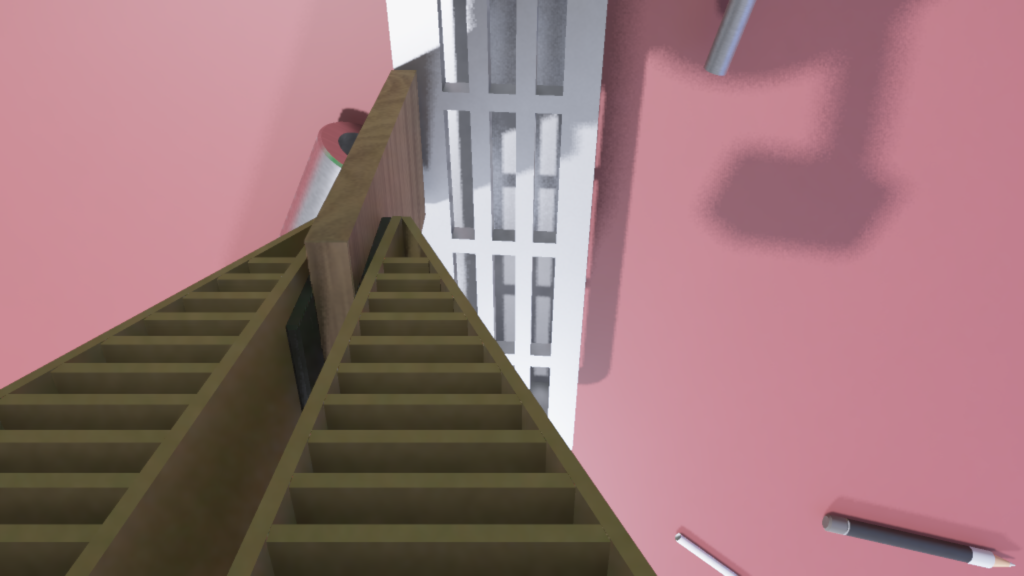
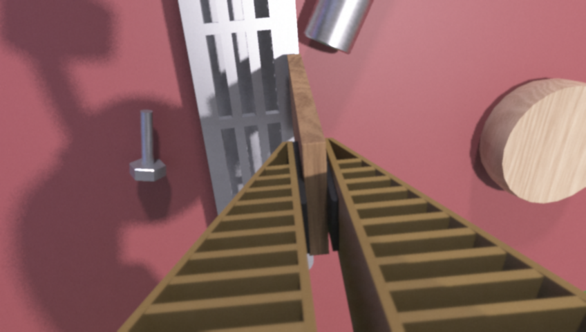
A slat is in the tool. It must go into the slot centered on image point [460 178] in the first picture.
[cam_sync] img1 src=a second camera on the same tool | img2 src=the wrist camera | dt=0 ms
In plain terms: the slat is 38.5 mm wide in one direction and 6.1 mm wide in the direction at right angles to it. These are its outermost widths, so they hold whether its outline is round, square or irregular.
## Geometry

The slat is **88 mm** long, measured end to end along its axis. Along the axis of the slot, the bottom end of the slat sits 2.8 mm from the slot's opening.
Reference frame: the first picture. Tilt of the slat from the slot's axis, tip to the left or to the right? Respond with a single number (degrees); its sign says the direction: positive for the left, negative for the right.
2
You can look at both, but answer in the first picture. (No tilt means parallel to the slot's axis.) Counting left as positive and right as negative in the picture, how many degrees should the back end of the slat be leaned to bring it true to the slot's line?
2°
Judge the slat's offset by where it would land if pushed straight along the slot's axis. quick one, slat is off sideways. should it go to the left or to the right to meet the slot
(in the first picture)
to the right
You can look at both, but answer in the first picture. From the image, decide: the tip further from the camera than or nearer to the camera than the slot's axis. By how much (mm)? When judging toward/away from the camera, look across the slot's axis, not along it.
nearer, 5.9 mm
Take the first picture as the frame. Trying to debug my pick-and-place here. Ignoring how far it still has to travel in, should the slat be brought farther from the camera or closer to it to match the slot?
Farther
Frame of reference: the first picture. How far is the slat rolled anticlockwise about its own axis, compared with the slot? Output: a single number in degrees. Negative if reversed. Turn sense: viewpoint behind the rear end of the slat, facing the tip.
0
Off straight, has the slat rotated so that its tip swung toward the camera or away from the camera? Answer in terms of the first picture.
Away from the camera
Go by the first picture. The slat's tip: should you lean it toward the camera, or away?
toward
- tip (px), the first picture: [409, 146]
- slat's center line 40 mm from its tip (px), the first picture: [387, 214]
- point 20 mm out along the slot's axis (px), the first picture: [449, 220]
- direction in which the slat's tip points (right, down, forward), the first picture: [0.00, -0.52, 0.85]
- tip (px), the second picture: [296, 94]
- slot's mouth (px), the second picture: [268, 73]
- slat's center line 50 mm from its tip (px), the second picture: [305, 141]
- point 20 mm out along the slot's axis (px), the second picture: [271, 81]
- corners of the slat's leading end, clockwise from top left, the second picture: [287, 54], [300, 53], [305, 130], [293, 131]
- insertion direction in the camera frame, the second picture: [-0.13, -0.39, 0.91]
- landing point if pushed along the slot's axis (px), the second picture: [295, 93]
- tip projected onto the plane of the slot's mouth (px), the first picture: [411, 140]
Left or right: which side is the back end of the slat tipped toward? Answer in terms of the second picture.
Left
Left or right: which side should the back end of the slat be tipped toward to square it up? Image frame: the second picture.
Right
